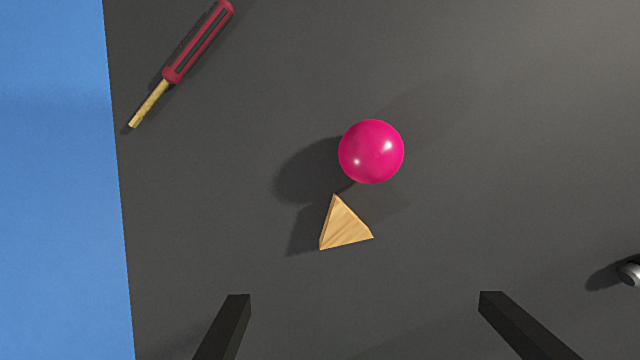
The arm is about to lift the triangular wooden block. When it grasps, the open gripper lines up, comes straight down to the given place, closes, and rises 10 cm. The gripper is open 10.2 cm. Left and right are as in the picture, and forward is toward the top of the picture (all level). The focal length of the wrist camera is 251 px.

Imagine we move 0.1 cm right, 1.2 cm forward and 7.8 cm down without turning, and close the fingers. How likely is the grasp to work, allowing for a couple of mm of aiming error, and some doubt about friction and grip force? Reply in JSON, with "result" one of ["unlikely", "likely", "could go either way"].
{"result": "could go either way"}

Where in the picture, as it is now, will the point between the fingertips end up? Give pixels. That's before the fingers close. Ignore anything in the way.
(347, 219)

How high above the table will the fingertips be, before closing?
1.8 cm

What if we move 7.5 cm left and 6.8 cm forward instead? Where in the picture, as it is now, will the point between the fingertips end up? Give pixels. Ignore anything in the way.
(183, 149)

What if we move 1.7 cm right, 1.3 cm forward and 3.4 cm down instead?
(383, 241)
